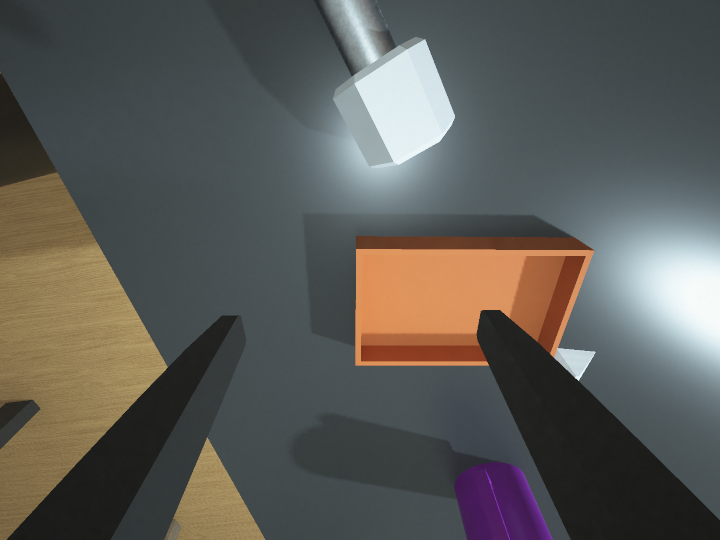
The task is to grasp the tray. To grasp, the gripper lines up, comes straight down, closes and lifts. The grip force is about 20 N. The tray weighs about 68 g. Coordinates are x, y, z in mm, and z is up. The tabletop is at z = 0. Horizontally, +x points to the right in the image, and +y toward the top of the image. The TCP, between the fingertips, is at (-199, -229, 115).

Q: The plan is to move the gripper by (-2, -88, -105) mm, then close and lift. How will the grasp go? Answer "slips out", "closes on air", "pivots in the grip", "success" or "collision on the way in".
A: success

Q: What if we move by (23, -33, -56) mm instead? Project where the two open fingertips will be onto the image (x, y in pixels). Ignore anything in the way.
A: (327, 312) and (476, 309)

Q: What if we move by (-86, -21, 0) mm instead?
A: (19, 375) and (236, 370)

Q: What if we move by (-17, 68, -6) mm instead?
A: (142, 104) and (451, 98)

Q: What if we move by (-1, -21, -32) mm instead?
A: (269, 320) and (446, 317)
